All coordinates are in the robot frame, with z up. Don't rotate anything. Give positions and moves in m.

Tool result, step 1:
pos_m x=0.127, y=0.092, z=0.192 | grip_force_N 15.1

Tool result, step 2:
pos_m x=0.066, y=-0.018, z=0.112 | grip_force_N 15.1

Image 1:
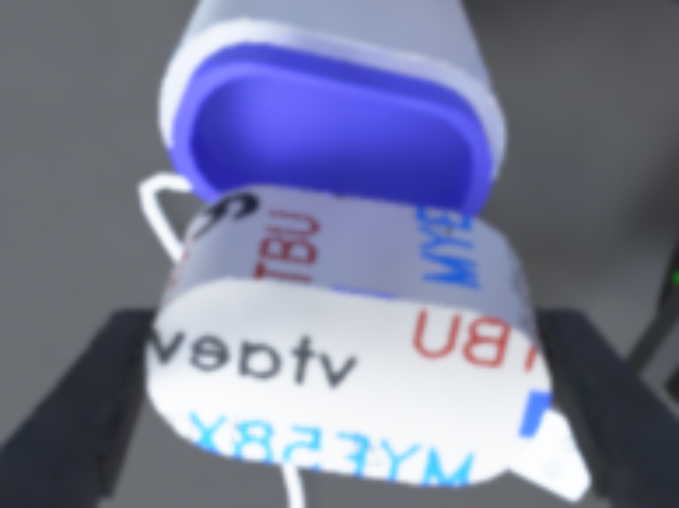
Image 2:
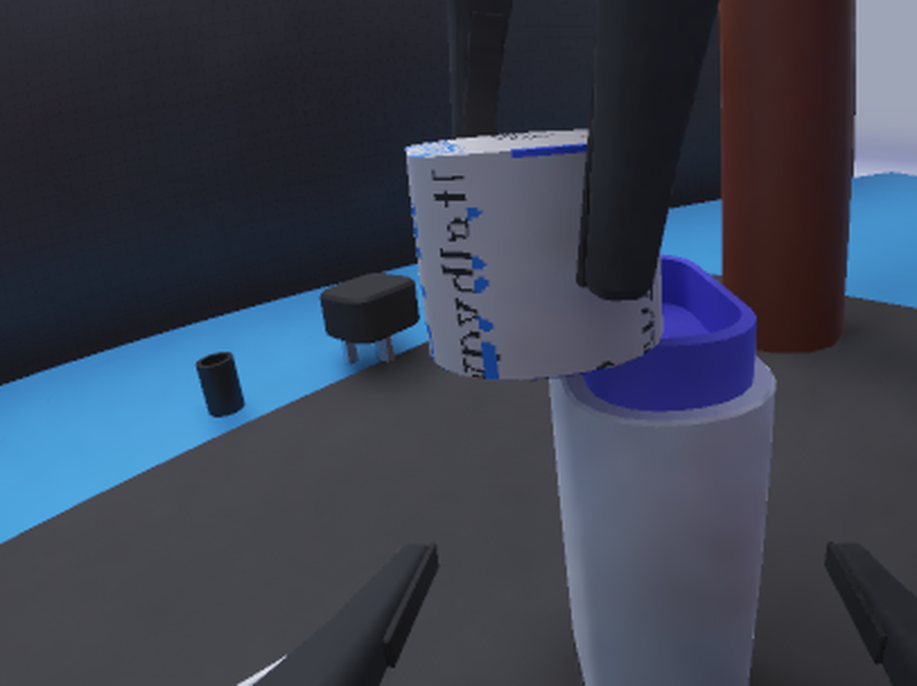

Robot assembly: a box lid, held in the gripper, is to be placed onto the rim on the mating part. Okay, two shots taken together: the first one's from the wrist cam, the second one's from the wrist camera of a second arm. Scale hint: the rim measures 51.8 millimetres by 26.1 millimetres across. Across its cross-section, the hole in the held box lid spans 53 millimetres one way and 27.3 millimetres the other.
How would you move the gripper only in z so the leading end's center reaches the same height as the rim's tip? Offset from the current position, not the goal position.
x=0.000, y=0.000, z=-0.001
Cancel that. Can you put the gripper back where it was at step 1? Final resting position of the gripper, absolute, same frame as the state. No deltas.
x=0.127, y=0.092, z=0.192
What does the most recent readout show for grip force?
15.1 N
